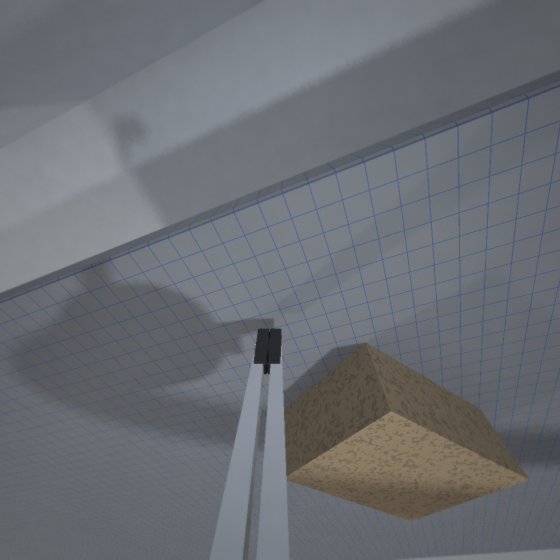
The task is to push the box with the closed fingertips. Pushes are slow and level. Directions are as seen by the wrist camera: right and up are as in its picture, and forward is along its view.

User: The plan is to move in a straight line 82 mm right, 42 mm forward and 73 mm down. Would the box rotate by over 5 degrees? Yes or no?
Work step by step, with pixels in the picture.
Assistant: The push goes from (270, 333) to (375, 415).
In the picture, it goes mostly right.
The center of mass is at (390, 440). Projected to the push's height, it's at (383, 421).
The push's line passes through the center of mass.
Pushing right, through the center of mass, slides it with almost no turn.
Answer: No

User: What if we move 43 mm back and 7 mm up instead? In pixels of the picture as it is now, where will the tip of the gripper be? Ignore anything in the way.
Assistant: (266, 338)

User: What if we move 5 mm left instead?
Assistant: (261, 332)

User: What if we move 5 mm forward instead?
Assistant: (270, 331)

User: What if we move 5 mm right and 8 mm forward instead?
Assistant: (278, 330)

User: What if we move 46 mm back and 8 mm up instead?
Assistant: (265, 336)

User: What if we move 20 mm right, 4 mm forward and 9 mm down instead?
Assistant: (302, 346)
